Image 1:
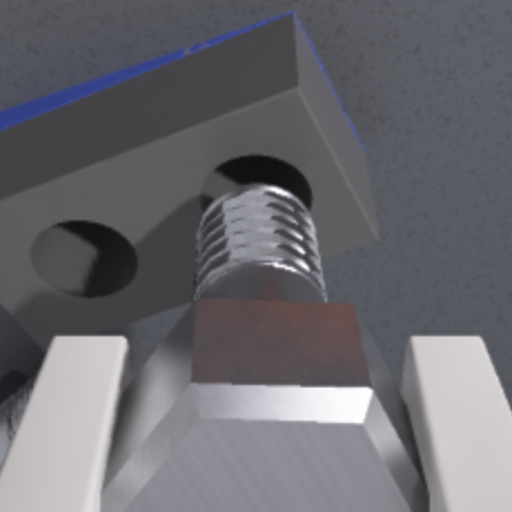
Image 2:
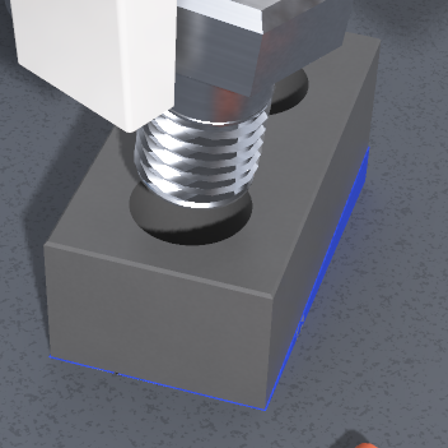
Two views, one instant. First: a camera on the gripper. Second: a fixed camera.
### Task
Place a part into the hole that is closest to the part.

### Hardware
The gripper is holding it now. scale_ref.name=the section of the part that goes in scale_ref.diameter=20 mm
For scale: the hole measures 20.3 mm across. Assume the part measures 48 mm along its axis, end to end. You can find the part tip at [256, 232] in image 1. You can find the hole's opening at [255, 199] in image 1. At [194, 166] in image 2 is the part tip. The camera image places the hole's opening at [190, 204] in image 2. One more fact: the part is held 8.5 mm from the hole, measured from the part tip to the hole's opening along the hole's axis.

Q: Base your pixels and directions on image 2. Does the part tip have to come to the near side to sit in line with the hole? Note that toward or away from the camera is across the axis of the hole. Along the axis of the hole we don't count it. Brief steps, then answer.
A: Image 2: tip at [194, 166], hole at [190, 204]
Image 1: tip at [256, 232], hole at [255, 199]
Let g be the gap along the axis, d the offset away from image 2's camera, and s the offset to the right in image 2
s ≈ 0.5 mm
In image 2 it looks 6.0 mm out along the axis: 0.76 g + 0.65 d = 6.0
In image 1 it looks 0.2 mm across the axis (right is positive): -0.73 d - 0.68 s = 0.2
Solving: g = 8.5 mm, d = -0.7 mm
=> no
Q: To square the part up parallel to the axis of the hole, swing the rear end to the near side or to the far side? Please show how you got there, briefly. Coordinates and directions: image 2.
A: If it were straight, the part would be seen about 51° from end-on
It's seen about 43° from end-on
Its rear end leans 51 - 43 = 8° to the near side, so its tip points to the far side
=> far side
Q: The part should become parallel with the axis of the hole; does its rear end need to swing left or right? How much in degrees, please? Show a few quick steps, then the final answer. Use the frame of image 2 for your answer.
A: Tip at [194, 166]
30 mm back along its center line: [218, 27]
If it were straight, that would be at [198, 6]
The difference has a component of 20.6 px right
At about 6.87 px/mm, that's 20.6 / 6.87 = 3.0 mm
Its rear end leans asin(3.0 / 30) = 6° that way, so its tip points left
=> 6° left
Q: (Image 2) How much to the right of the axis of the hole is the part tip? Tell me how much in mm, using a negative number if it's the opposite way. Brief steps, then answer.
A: Tip at [194, 166], hole at [190, 204]
Gap along the axis ≈ 8.5 mm
Pushed straight in, it lands at [193, 207]
Its miss has a component of 3.0 px right
Scale that way ≈ 6.11 px/mm
Offset = 3.0 / 6.11 = 0.5 mm
=> 0.5
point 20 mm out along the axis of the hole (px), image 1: [254, 293]
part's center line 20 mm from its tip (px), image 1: [260, 321]
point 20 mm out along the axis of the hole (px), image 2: [193, 105]
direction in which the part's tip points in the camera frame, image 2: [-0.16, 0.58, 0.80]
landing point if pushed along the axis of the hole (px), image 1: [256, 196]
